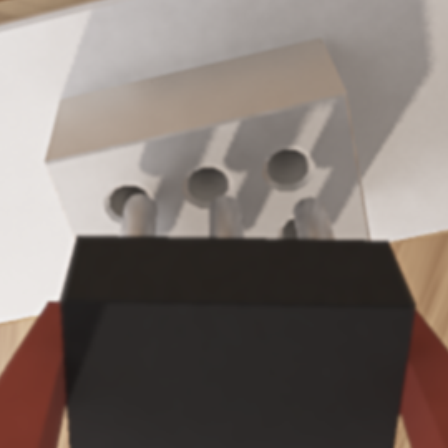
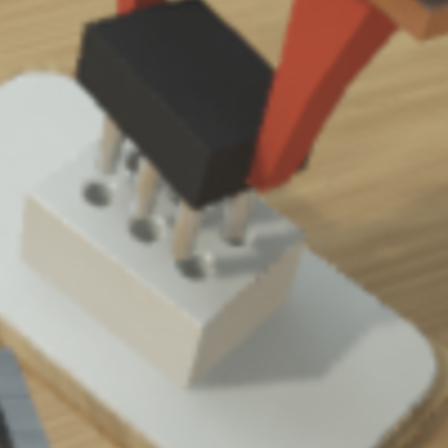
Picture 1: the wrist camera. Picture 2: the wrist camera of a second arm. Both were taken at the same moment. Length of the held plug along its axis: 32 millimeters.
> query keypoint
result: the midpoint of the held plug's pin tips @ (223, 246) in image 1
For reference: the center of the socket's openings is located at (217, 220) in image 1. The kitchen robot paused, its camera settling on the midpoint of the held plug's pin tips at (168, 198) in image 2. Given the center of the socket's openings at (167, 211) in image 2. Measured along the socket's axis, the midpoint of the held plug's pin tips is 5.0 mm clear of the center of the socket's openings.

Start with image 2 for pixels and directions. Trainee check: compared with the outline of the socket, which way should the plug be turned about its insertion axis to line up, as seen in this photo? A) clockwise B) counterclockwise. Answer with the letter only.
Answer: B
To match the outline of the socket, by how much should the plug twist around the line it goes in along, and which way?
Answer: Anticlockwise, 14°.
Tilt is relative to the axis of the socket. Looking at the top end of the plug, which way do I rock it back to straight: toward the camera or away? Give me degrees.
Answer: Toward the camera, 5°
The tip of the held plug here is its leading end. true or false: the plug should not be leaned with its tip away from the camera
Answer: false
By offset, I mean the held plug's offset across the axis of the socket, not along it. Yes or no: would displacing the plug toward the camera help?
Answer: No
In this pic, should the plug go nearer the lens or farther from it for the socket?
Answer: Farther
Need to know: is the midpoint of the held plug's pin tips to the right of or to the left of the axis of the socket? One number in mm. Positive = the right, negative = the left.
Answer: 0
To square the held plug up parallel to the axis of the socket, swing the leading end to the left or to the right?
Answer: right
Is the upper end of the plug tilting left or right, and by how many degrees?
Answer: Right, 2 degrees
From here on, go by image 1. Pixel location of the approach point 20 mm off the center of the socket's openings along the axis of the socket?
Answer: (226, 309)
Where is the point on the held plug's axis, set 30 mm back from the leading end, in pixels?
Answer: (232, 387)
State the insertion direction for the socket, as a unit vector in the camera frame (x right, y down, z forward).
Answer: [-0.01, -0.49, 0.87]
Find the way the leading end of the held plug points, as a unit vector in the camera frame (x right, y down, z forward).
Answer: [0.02, -0.40, 0.91]
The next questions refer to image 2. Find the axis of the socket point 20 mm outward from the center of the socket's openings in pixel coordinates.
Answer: (182, 138)
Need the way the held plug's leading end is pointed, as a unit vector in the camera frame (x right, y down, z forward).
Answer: [-0.14, 0.70, 0.70]
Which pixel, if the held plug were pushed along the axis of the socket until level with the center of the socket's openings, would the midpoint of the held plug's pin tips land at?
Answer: (164, 216)
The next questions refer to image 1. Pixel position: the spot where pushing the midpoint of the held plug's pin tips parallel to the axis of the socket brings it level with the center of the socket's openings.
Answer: (221, 226)
